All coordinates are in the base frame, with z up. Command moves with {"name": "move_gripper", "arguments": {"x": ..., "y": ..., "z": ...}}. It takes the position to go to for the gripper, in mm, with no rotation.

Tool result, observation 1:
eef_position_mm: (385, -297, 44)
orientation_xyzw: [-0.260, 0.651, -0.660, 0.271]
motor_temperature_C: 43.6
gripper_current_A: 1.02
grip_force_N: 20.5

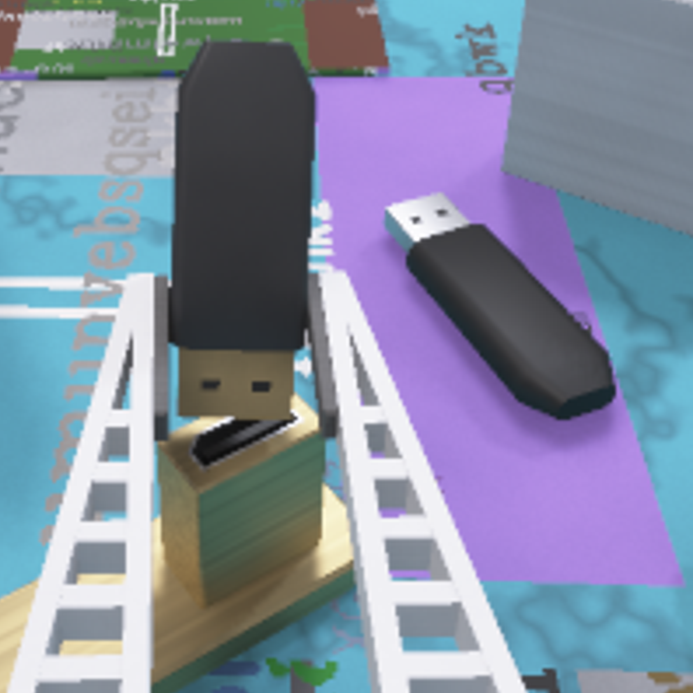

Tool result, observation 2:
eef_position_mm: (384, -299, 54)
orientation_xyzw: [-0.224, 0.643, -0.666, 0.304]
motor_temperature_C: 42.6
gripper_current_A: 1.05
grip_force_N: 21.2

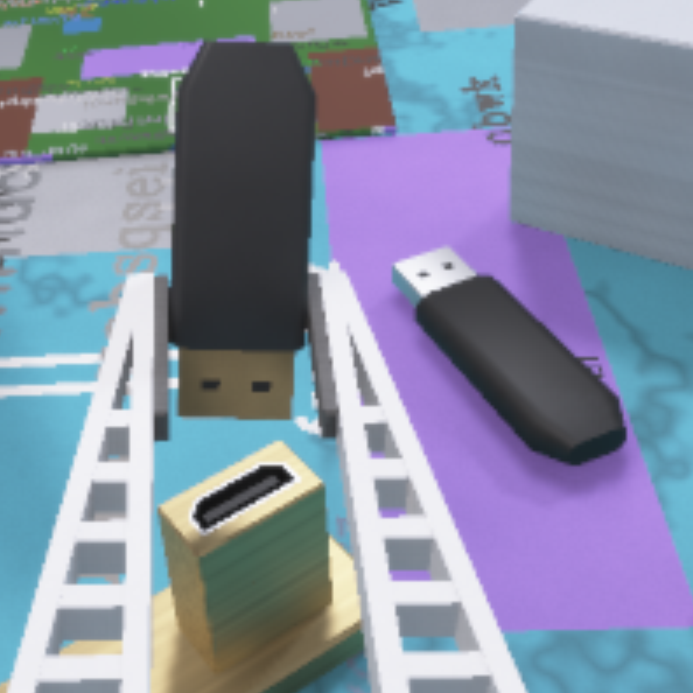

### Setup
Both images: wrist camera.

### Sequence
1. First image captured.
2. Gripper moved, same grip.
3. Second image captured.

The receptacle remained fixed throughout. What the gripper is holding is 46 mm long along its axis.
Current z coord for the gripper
54
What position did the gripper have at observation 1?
(385, -297, 44)
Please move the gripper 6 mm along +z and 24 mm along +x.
{"name": "move_gripper", "arguments": {"x": 408, "y": -299, "z": 60}}
